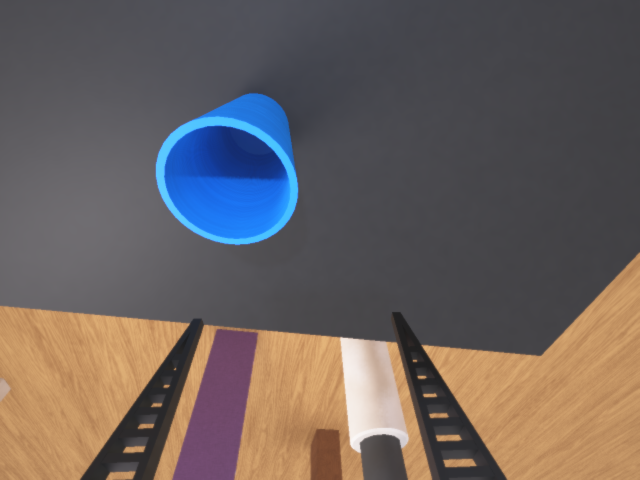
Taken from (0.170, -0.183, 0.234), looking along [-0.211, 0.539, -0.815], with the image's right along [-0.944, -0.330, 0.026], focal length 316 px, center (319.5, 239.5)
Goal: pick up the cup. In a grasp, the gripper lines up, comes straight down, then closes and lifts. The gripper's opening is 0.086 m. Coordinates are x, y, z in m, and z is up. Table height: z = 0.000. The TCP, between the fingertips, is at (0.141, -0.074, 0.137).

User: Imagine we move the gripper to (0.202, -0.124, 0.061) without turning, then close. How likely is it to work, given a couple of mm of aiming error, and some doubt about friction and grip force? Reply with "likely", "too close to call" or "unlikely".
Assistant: unlikely

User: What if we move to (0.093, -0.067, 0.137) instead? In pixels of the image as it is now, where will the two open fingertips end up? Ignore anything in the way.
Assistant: (298, 349) and (470, 343)

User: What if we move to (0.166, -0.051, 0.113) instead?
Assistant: (160, 304) and (320, 299)
